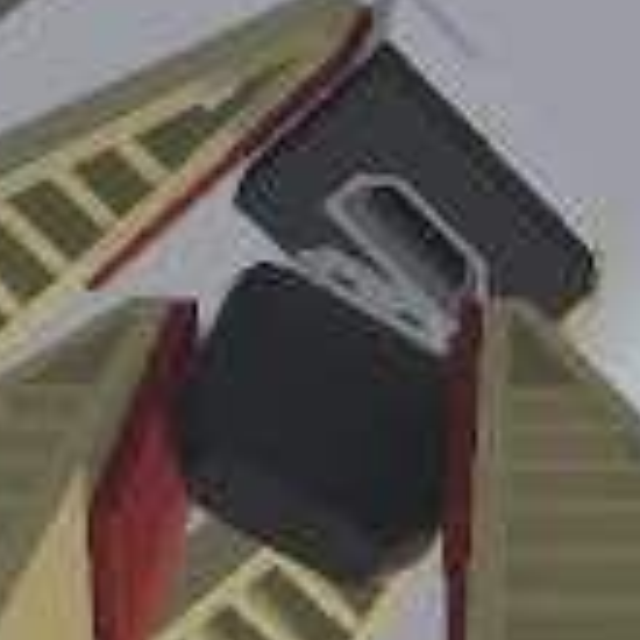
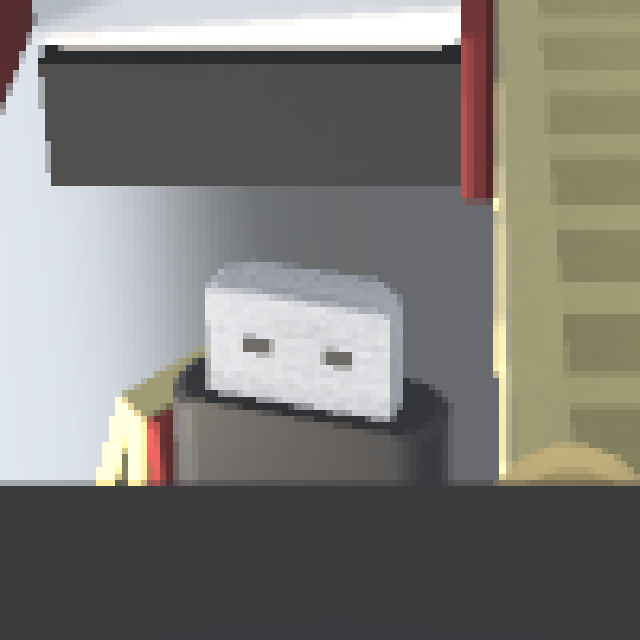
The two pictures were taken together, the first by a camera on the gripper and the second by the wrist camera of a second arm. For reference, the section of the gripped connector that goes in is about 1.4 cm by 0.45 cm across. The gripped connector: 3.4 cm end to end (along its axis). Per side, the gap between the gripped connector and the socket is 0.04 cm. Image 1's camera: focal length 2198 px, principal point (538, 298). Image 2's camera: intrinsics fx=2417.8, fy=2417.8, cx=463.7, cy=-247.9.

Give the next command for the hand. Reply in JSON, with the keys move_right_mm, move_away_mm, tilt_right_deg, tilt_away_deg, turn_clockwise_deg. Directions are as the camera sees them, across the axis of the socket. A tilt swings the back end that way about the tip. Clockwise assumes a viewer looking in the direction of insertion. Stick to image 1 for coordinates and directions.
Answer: {"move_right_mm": 3.0, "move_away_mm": 0.2, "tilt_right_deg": 5, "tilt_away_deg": -6, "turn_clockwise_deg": 16}
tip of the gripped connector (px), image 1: (371, 297)
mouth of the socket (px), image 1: (415, 246)
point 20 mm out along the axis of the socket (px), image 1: (404, 330)
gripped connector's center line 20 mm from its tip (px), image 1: (325, 418)
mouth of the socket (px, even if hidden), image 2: (266, 106)
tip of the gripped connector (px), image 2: (307, 284)
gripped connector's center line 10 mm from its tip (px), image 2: (310, 402)
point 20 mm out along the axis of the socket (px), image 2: (276, 327)
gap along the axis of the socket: 14.5 mm
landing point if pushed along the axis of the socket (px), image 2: (300, 120)
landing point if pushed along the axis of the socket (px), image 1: (382, 238)
